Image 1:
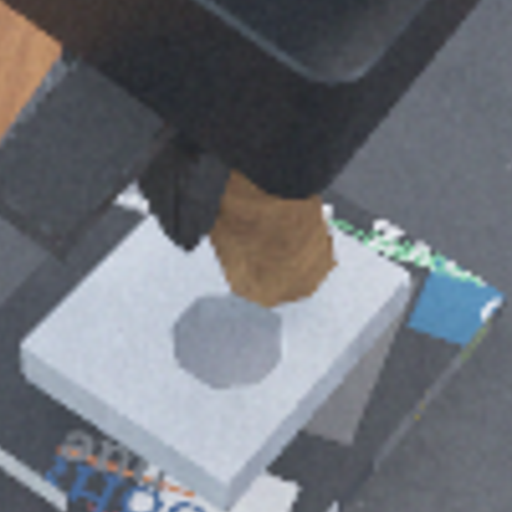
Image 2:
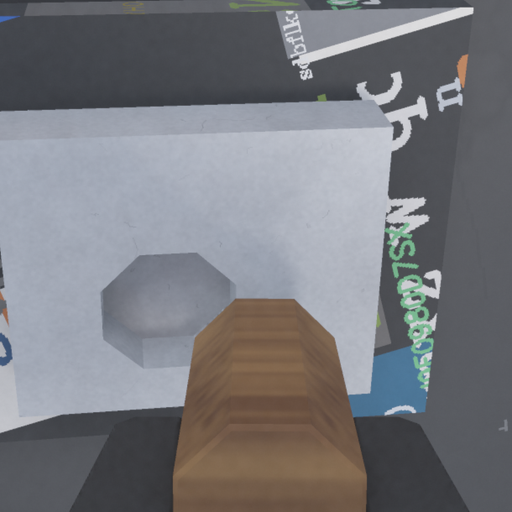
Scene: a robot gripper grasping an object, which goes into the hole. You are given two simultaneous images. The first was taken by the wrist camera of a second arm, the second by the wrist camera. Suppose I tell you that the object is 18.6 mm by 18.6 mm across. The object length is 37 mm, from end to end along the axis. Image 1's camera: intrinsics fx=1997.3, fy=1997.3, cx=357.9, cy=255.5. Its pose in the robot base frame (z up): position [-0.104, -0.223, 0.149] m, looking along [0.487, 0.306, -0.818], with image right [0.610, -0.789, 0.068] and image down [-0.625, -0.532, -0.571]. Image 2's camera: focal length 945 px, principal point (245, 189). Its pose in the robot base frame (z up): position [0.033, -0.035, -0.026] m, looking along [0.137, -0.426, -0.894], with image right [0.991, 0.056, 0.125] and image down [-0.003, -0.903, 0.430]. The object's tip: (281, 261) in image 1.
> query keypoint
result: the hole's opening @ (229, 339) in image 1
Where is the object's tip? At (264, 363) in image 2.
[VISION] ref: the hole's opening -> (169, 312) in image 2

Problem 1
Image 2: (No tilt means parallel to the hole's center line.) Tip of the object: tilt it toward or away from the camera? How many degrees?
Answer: Toward, 14°
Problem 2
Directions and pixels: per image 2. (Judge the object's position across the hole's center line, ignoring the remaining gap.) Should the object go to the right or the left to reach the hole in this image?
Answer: The left
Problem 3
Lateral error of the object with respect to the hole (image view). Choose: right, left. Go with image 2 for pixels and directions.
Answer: Right
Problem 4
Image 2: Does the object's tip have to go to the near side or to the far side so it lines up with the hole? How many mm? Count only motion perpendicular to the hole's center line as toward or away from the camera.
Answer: near side, 3.4 mm
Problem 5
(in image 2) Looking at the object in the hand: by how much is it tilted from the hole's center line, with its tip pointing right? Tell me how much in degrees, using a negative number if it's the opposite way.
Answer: 6
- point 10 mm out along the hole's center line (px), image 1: (230, 307)
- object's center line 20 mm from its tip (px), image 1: (253, 190)
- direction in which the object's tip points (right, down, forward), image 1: [0.20, 0.58, 0.79]
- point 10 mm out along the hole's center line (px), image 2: (173, 353)
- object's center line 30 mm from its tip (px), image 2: (268, 477)
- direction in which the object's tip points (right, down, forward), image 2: [0.01, -0.22, 0.98]
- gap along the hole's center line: 11.1 mm
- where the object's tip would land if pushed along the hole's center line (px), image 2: (253, 317)
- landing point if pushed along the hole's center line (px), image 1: (279, 298)
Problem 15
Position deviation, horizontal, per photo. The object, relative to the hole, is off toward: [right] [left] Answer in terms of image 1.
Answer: Right
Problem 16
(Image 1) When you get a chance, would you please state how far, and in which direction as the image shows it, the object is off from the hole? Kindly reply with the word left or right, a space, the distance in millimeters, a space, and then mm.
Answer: right 8.3 mm
